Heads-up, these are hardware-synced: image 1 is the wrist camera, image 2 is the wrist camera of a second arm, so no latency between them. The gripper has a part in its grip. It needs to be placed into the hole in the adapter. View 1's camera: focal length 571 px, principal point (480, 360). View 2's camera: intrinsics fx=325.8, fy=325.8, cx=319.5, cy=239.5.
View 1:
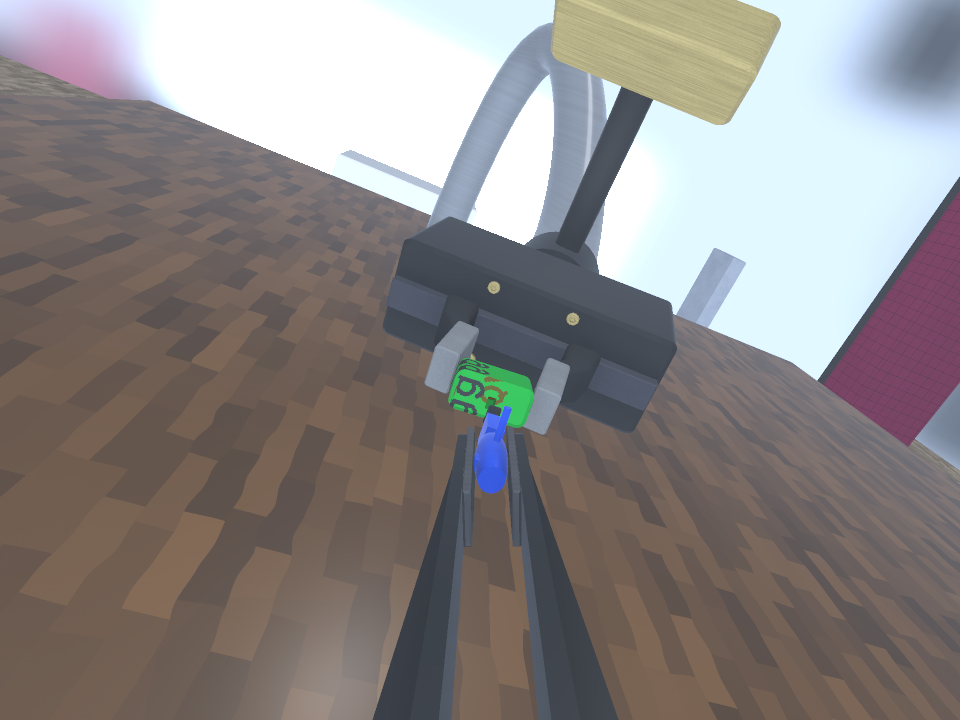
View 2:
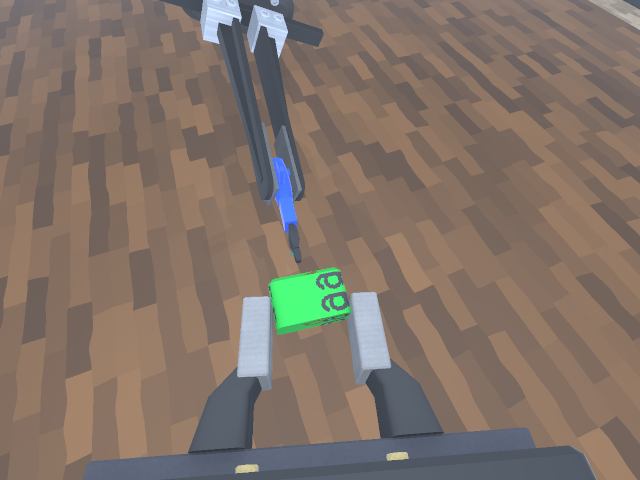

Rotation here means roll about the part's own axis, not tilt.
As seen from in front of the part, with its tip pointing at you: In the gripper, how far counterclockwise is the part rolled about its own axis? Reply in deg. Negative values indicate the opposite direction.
19

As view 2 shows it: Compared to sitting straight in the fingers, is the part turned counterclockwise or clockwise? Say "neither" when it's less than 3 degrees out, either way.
counterclockwise

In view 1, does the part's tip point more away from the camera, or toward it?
away

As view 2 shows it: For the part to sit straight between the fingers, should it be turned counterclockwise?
no
